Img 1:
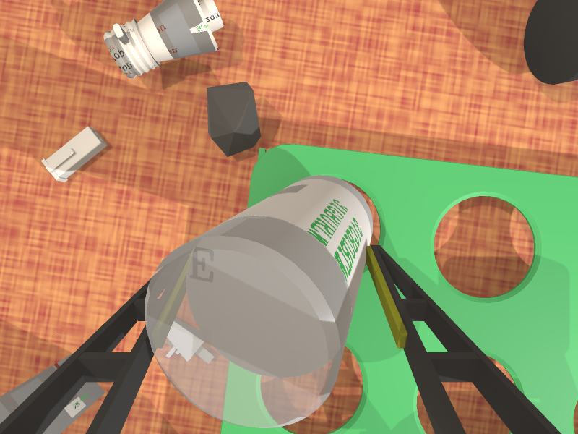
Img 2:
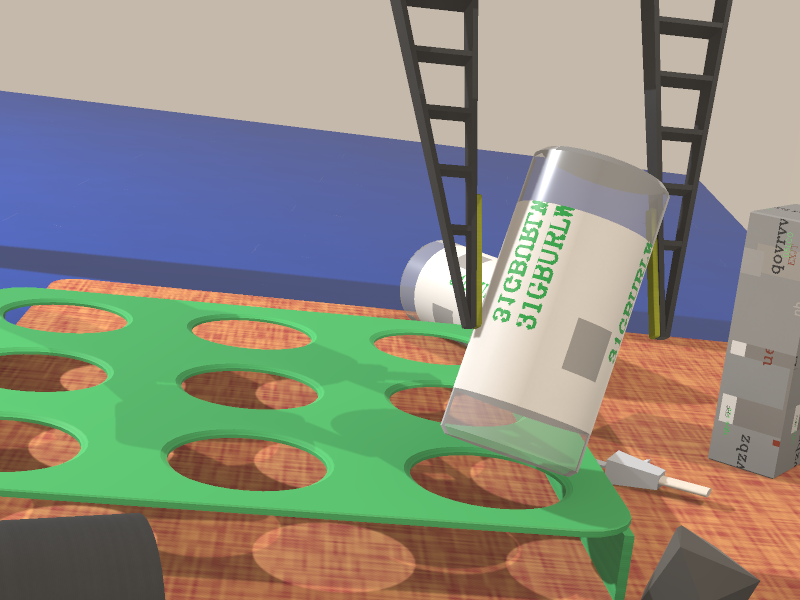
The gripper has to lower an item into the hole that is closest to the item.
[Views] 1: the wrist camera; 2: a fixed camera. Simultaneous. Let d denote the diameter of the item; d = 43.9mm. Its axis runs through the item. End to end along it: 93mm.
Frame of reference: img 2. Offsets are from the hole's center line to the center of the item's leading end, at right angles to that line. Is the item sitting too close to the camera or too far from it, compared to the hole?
Too close
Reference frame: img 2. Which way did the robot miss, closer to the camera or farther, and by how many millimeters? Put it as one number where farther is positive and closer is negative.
-0.8 mm
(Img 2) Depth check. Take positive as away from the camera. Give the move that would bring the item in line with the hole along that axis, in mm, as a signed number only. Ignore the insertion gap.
+0.8
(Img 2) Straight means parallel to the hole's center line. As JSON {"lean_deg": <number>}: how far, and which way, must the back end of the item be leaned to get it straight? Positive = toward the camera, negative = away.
{"lean_deg": 20}
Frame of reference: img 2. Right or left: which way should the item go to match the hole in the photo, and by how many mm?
Left, 4.6 mm
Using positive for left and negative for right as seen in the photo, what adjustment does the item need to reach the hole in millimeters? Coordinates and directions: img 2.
+4.6 mm
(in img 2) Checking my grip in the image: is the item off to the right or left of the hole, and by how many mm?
Right, 4.6 mm
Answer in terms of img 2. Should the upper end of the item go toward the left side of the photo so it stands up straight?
Yes
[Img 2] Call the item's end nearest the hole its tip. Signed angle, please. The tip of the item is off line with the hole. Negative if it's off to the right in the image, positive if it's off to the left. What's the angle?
11°
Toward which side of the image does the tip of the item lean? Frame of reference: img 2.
Left
